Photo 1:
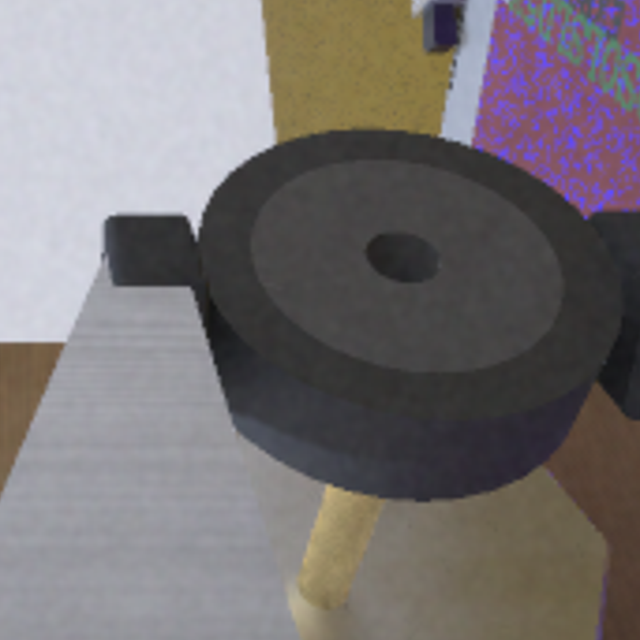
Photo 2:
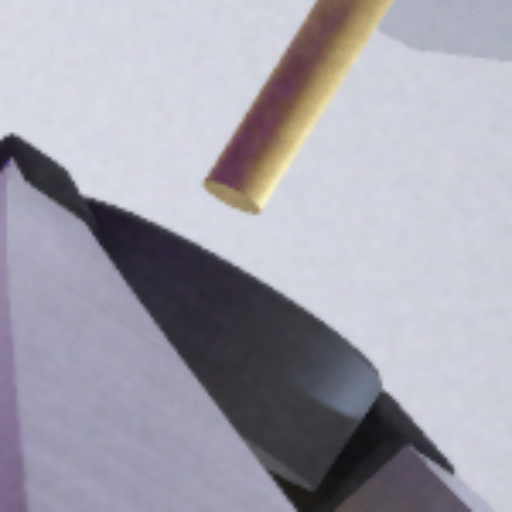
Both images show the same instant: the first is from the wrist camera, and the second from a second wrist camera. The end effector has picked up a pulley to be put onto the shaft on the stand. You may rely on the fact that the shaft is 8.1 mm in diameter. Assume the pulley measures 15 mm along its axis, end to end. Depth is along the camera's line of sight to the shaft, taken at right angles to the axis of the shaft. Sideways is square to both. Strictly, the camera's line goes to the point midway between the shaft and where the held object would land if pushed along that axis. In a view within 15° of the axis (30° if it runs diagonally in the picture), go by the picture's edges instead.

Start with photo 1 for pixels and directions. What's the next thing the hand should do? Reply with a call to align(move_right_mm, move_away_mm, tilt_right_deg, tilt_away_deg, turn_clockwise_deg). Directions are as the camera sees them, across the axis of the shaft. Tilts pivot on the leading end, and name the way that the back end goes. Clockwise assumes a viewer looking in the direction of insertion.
align(3.4, 2.0, 1, -2, 0)
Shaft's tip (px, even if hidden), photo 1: [390, 395]
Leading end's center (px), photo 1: [377, 344]
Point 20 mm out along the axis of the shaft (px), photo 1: [425, 296]
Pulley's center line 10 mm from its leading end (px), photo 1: [393, 289]
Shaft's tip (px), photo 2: [231, 197]
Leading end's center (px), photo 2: [210, 286]
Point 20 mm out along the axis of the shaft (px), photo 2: [149, 329]
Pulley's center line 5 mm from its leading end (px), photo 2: [188, 319]
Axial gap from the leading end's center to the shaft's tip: 11.1 mm
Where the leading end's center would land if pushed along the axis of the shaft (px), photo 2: [255, 214]
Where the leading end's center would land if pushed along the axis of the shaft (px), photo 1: [360, 397]
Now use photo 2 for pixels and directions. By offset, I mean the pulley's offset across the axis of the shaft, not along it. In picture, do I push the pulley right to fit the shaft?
No
